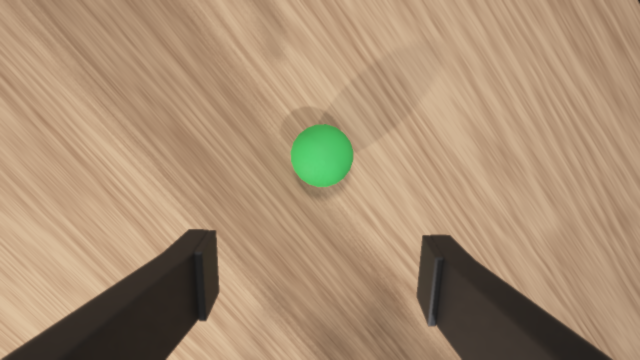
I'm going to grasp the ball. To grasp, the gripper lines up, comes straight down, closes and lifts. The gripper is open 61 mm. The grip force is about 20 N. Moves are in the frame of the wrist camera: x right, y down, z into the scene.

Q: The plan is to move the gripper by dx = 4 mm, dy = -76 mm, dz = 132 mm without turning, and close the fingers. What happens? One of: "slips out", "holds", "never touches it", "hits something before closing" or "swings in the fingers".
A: never touches it

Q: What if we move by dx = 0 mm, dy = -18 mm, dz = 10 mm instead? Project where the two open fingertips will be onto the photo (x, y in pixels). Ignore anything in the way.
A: (226, 200) and (411, 204)

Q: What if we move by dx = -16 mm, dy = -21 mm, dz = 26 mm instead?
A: (192, 191) and (357, 195)

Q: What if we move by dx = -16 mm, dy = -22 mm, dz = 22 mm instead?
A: (188, 187) and (359, 191)

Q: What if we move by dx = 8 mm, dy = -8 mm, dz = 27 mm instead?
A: (259, 224) and (423, 227)

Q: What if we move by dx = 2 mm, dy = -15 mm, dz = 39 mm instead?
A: (246, 203) and (398, 206)

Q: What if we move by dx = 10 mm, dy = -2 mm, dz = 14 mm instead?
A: (258, 246) and (438, 250)

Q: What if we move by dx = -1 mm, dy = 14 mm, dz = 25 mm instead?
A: (233, 287) and (400, 291)
